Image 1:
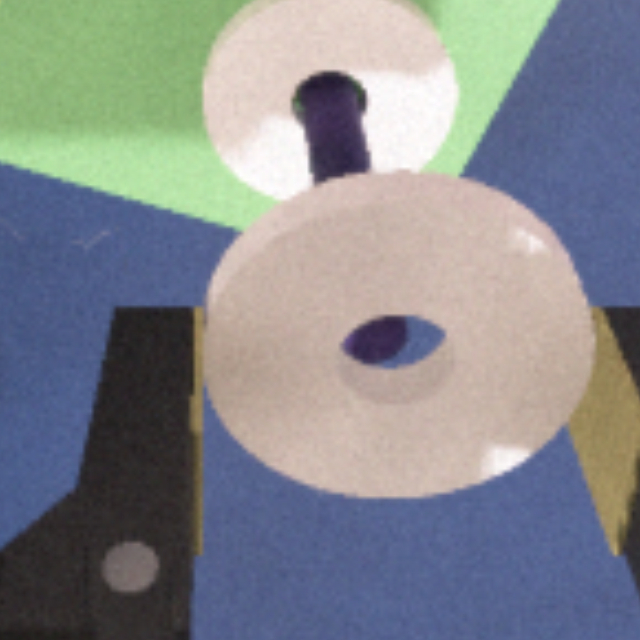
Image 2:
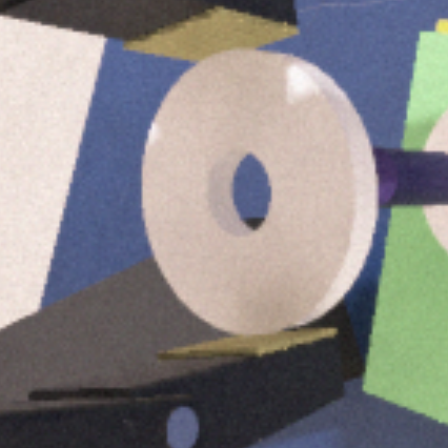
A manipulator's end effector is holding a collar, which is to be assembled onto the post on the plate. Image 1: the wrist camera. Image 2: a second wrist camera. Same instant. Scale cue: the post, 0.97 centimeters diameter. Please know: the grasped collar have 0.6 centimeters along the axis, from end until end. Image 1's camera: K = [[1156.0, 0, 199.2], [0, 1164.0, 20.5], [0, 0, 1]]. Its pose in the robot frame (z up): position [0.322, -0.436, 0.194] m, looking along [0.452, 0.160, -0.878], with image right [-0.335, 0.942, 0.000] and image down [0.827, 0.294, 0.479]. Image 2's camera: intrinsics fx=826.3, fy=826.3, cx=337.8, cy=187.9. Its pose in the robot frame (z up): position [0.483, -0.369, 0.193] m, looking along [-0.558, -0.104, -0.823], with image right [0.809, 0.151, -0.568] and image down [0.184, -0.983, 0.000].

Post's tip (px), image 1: (373, 347)
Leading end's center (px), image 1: (390, 324)
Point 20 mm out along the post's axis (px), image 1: (397, 478)
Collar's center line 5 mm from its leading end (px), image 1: (395, 356)
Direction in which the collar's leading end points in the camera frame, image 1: [0.04, -0.46, 0.89]
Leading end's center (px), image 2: (262, 191)
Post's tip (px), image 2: (364, 177)
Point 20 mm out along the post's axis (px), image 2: (284, 175)
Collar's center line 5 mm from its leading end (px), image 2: (240, 192)
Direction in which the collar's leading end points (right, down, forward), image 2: [0.58, -0.04, 0.81]
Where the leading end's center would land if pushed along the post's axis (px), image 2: (300, 191)
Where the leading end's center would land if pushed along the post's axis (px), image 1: (379, 268)
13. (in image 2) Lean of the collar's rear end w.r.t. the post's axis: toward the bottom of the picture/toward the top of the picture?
Down
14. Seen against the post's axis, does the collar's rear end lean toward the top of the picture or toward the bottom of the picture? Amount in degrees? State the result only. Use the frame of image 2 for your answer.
Down, 2°
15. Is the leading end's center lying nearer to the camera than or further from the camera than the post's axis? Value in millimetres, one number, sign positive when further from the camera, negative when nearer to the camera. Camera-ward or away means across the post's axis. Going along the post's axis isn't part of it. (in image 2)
12.4
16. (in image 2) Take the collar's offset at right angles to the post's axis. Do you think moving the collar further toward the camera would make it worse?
No
